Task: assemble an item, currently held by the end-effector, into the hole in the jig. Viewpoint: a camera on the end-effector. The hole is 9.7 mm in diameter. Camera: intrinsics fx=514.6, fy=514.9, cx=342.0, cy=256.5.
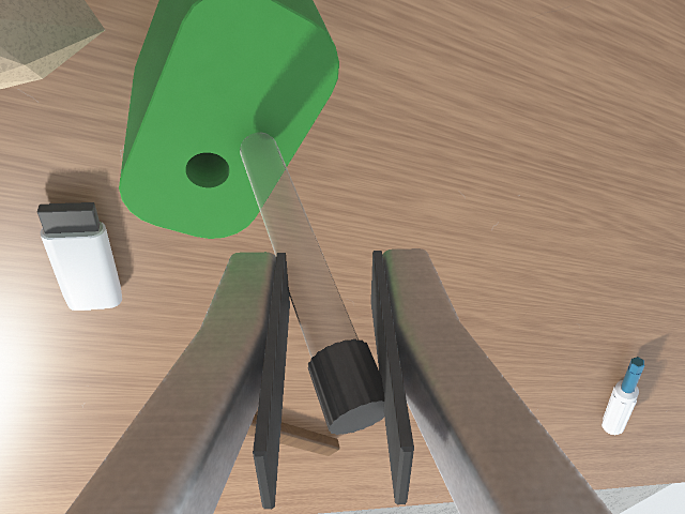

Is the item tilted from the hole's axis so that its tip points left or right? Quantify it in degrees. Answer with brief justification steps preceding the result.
Tip at (257, 146)
50 mm back along its center line: (330, 337)
If it were straight, that would be at (291, 328)
The difference has a component of 40.7 px right
At about 6.33 px/mm, that's 40.7 / 6.33 = 6.4 mm
Its tail end leans asin(6.4 / 50) = 7° that way, so its tip points left
Answer: 7° left
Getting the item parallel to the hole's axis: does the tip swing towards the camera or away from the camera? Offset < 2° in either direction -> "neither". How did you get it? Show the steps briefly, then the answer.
If it were straight, the item would be seen about 33° from end-on
It's seen about 40° from end-on
Its tail end leans 40 - 33 = 7° away from the camera, so its tip points towards the camera
Answer: away
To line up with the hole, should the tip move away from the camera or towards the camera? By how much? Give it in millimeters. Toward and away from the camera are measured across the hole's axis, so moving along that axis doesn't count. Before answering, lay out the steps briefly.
Tip at (257, 146), hole at (207, 170)
Gap along the axis ≈ 2.4 mm
Pushed straight in, it lands at (256, 140)
Its miss has a component of 26.2 px towards the camera
Scale that way ≈ 3.79 px/mm
Offset = 26.2 / 3.79 = 6.9 mm
Answer: 6.9 mm away
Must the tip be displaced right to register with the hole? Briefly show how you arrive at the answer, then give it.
Tip at (257, 146), hole at (207, 170)
Gap along the axis ≈ 2.4 mm
Pushed straight in, it lands at (256, 140)
Its miss has a component of 52.0 px right
Scale that way ≈ 4.54 px/mm
Offset = 52.0 / 4.54 = 11.5 mm
Answer: no
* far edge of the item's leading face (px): (258, 159)
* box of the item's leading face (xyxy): [240, 132, 273, 159]
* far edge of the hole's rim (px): (210, 187)
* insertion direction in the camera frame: [-0.22, -0.70, 0.68]
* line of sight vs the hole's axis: 35°
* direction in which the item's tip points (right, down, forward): [-0.33, -0.75, 0.58]
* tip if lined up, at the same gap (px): (208, 176)
